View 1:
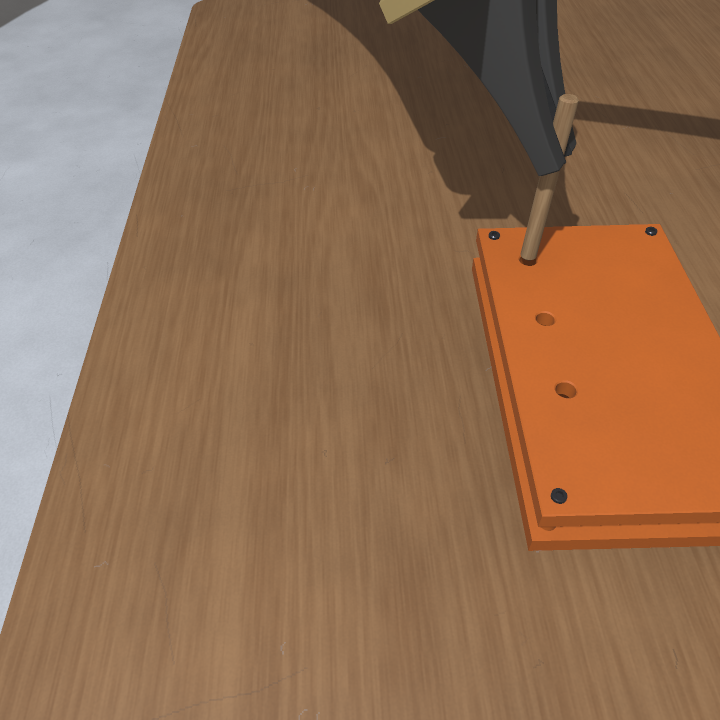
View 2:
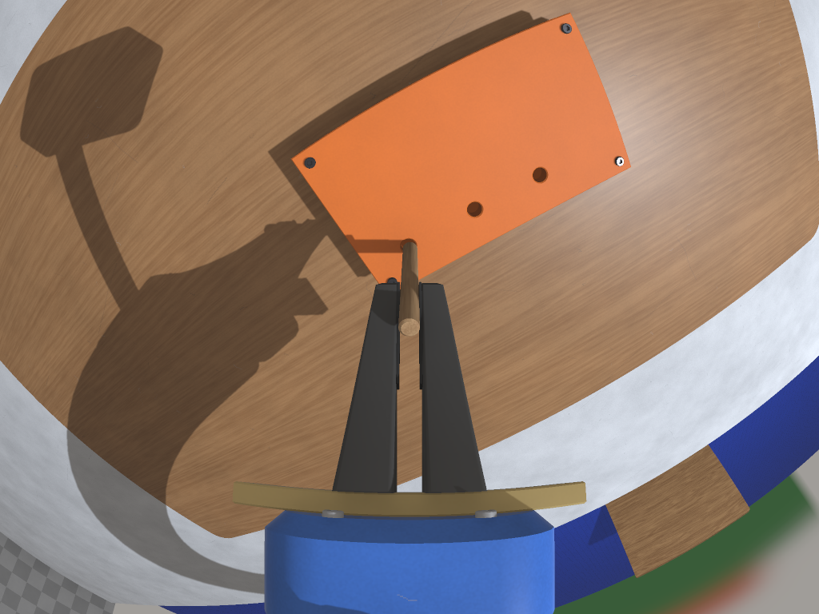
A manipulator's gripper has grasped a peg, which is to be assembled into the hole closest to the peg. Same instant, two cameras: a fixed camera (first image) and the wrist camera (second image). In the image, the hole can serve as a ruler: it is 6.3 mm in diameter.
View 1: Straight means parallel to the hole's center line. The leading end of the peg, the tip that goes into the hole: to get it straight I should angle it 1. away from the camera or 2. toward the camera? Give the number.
1

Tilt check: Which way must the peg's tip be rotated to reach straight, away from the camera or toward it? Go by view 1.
The tip must be rotated 4.4° away from the camera.

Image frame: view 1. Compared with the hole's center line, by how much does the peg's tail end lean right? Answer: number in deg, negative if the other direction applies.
1.5

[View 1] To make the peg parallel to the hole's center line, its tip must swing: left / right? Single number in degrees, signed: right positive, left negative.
1.5

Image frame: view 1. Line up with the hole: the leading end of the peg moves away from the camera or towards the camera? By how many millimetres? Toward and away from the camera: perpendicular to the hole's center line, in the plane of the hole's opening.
0 mm
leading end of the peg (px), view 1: (528, 256)
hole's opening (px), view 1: (528, 259)
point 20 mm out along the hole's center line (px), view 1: (538, 214)
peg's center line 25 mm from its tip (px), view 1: (543, 196)
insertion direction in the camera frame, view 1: [0.02, 0.66, 0.75]
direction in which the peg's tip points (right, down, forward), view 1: [-0.03, 0.71, 0.71]
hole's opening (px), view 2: (408, 246)
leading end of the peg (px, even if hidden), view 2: (410, 248)
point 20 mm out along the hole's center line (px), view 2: (412, 266)
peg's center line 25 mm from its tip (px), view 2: (409, 274)
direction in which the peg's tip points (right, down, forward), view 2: [0.01, -0.50, 0.86]
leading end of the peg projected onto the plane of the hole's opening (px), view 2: (409, 246)
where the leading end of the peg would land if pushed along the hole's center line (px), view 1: (527, 260)
